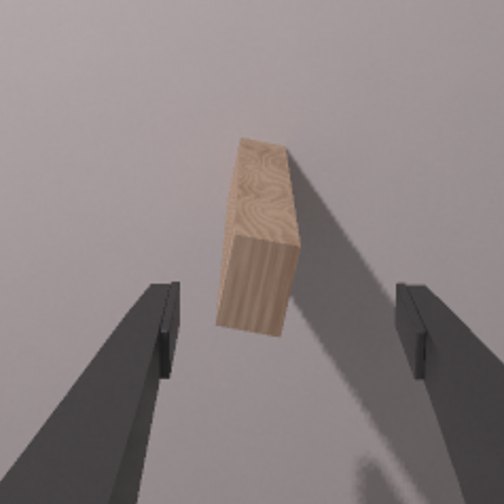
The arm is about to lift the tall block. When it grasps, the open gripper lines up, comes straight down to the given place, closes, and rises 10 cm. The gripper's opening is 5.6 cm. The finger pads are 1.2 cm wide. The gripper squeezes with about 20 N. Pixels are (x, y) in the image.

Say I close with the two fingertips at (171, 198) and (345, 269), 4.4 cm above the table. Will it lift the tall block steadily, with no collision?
Yes
